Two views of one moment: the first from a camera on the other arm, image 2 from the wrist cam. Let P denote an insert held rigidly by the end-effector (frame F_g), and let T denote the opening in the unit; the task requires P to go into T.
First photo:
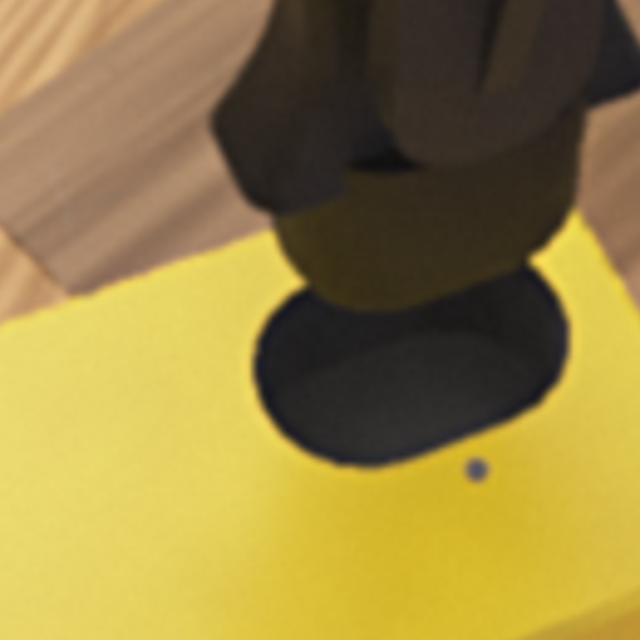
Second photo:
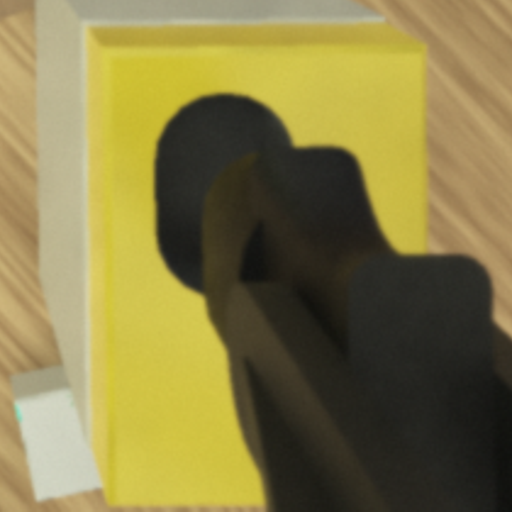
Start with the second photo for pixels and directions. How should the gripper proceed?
It's lined up and straight, so slide it straight in.
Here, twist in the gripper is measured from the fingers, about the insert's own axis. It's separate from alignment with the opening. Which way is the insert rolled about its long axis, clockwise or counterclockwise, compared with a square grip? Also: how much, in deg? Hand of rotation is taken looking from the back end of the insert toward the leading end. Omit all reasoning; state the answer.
0°
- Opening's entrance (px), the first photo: (412, 348)
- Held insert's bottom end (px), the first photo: (424, 210)
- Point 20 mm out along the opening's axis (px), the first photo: (425, 204)
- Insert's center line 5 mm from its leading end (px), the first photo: (427, 171)
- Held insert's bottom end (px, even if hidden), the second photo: (268, 252)
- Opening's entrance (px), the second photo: (225, 196)
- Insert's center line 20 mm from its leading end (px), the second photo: (324, 326)
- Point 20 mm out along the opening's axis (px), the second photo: (269, 253)
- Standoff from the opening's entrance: 19.5 mm
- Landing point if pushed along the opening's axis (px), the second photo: (226, 197)
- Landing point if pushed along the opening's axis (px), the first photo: (411, 349)
